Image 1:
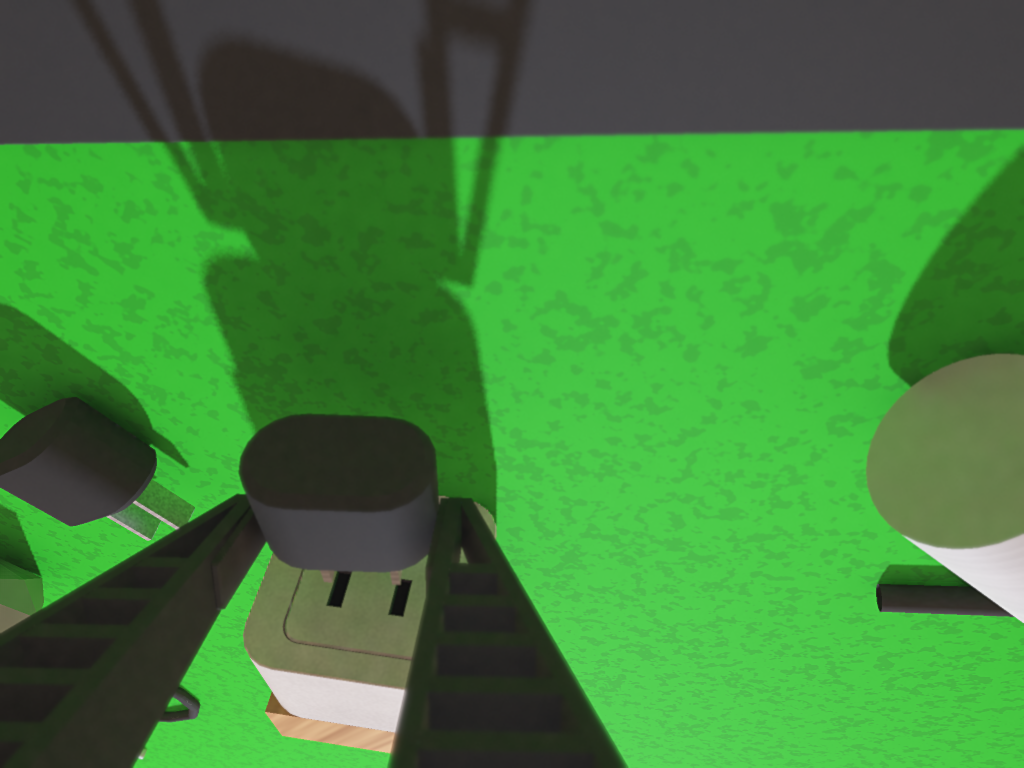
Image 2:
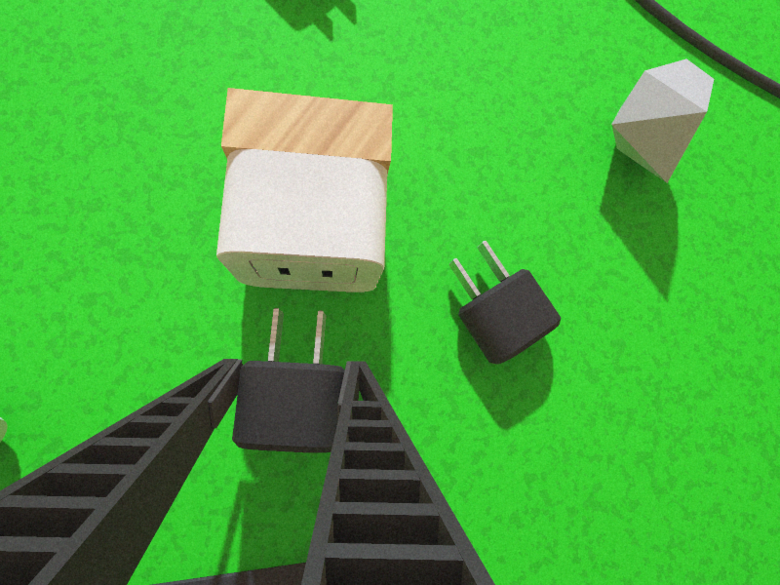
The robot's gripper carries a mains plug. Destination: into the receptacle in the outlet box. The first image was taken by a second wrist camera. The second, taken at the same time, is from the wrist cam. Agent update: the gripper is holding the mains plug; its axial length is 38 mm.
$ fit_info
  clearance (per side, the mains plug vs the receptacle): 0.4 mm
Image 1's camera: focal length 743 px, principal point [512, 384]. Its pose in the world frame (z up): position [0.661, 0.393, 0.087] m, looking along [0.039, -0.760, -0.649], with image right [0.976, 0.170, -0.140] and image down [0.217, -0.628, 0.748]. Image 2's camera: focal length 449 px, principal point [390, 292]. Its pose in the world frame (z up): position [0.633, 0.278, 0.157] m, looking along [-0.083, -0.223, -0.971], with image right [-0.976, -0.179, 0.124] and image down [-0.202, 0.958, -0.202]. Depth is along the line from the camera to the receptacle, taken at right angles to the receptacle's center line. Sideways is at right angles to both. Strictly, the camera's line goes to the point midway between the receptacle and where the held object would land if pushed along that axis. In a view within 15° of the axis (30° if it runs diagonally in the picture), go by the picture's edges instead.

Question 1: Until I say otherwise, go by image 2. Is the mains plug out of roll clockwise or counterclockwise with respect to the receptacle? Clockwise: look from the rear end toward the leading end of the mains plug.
counterclockwise
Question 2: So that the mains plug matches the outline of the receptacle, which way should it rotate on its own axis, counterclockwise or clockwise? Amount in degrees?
clockwise, 7°
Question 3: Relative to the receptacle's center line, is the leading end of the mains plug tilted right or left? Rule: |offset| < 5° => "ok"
ok
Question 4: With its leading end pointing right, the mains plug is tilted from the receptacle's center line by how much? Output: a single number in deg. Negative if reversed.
1
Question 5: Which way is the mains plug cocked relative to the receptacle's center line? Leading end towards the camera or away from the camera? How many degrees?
away, 1°
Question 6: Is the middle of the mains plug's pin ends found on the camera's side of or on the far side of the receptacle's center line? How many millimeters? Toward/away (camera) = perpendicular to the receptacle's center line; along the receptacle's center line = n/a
0 mm
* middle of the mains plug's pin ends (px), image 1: [364, 568]
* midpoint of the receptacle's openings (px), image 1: [369, 592]
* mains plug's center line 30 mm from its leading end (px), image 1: [344, 483]
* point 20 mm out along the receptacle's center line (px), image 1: [356, 544]
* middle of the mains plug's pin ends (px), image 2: [300, 310]
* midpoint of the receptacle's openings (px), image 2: [305, 272]
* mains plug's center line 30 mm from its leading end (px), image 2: [290, 417]
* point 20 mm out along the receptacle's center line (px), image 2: [301, 339]
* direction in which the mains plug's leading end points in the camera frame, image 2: [0.05, -0.97, 0.22]
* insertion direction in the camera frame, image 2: [0.03, -0.98, 0.21]
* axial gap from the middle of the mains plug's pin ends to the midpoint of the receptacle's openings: 12 mm
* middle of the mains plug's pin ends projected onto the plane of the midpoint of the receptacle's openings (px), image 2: [303, 272]
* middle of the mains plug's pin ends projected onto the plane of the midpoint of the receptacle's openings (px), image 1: [372, 595]
